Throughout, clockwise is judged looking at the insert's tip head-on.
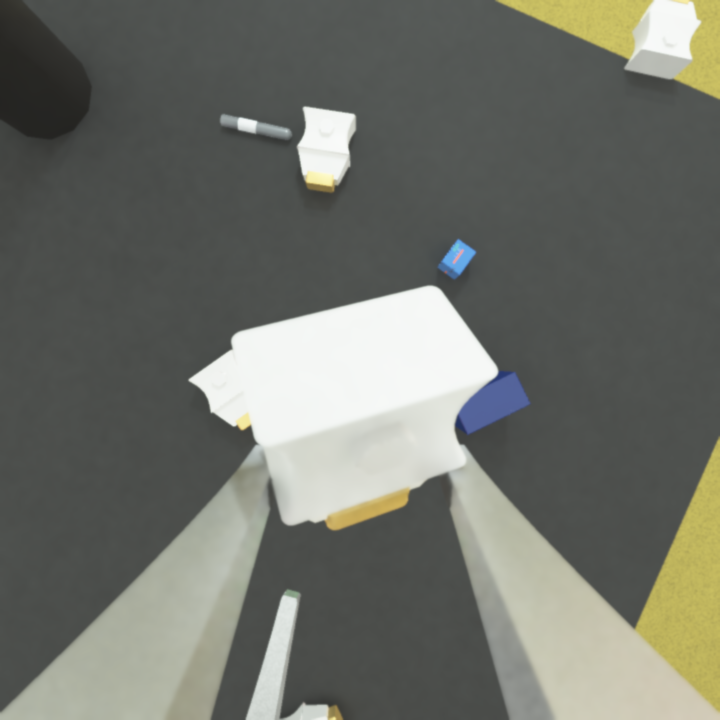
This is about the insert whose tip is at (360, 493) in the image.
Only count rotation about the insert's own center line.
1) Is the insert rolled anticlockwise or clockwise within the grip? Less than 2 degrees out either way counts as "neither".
Clockwise
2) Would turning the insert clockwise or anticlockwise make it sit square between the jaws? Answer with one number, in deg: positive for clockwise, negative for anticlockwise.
-20
